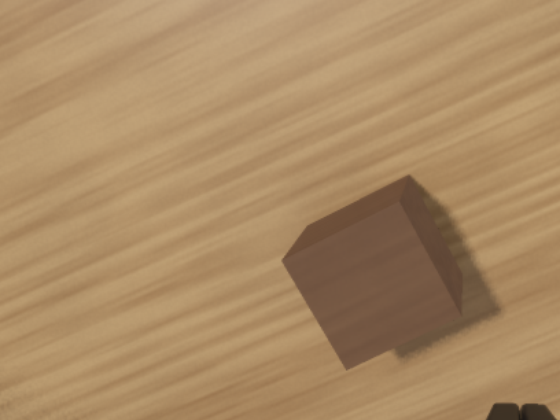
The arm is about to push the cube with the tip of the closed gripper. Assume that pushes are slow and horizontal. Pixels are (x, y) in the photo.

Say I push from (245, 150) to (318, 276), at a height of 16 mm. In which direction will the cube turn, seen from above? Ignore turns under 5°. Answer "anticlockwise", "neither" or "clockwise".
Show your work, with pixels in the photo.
In the photo, it goes mostly down.
The center of mass is at (379, 267). Projected to the push's height, it's at (378, 271).
The push's line passes left of the center of mass.
Pushing down, left of the center of mass, turns it counterclockwise.
Answer: anticlockwise
